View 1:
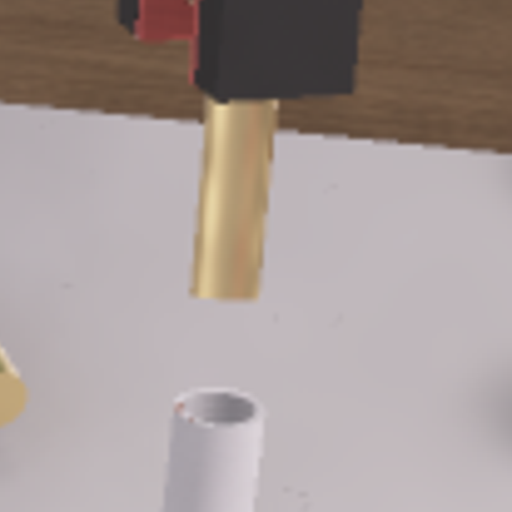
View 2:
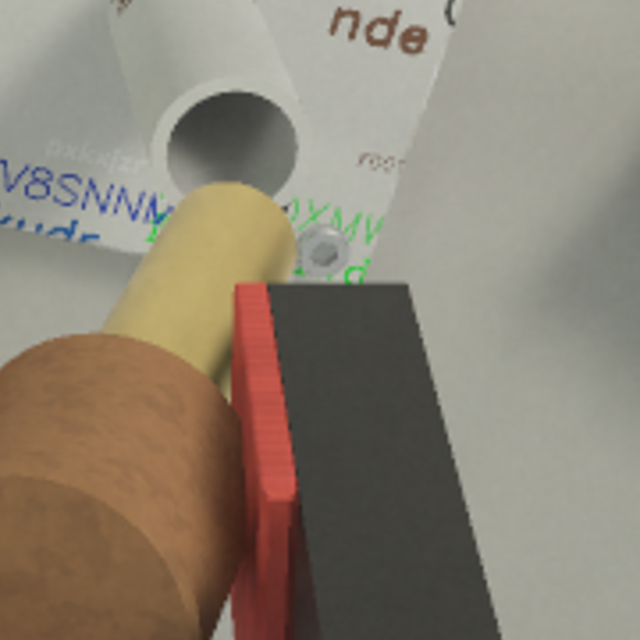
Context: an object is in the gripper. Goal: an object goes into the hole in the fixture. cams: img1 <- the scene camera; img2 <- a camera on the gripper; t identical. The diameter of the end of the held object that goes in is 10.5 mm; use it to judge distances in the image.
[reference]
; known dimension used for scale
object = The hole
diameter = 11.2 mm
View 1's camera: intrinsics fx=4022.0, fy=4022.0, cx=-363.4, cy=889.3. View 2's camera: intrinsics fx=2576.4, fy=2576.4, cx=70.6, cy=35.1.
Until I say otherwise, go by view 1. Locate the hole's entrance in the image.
[219, 408]
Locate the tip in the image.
[224, 297]
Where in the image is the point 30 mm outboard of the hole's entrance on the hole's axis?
[240, 227]
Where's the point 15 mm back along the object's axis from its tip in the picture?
[233, 197]
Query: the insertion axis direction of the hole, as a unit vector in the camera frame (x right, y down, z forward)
[-0.03, 0.83, 0.55]
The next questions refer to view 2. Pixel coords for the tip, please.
[229, 246]
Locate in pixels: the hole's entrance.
[232, 152]
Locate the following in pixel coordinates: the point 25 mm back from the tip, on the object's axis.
[166, 366]
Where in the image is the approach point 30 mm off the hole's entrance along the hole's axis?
[293, 319]
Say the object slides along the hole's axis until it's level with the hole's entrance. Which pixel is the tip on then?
[199, 155]
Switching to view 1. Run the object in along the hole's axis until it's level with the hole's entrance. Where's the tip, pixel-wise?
[212, 400]
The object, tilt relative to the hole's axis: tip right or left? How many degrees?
1° right
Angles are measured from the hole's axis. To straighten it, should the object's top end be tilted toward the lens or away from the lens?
Toward the lens, 20 degrees.
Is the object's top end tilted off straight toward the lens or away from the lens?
Away from the lens, 20 degrees.
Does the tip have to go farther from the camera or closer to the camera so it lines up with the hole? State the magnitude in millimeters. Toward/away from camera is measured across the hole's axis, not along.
2.5 mm closer
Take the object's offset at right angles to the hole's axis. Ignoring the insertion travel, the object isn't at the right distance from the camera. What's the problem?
It's too far from the camera.
